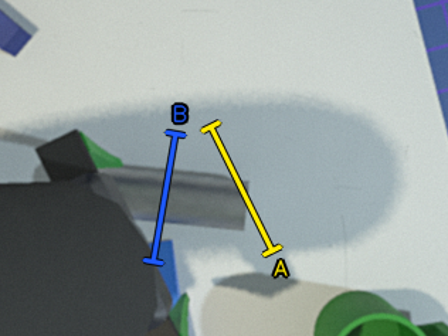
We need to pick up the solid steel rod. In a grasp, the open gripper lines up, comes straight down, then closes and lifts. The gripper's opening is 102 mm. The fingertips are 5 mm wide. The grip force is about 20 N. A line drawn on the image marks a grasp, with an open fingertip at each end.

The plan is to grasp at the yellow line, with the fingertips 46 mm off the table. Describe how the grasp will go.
The fingers miss it, and close on air.
